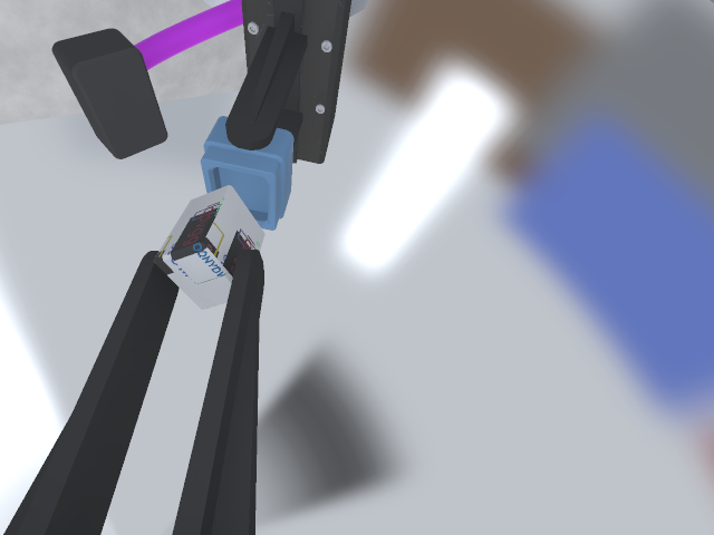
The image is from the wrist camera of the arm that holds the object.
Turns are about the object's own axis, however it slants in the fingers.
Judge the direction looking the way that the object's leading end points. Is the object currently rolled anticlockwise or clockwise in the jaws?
anticlockwise
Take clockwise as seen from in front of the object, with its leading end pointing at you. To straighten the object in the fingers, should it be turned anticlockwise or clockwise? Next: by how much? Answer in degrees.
anticlockwise, 21°
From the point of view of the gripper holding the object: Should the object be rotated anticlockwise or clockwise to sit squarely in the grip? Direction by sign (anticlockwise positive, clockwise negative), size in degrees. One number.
-21
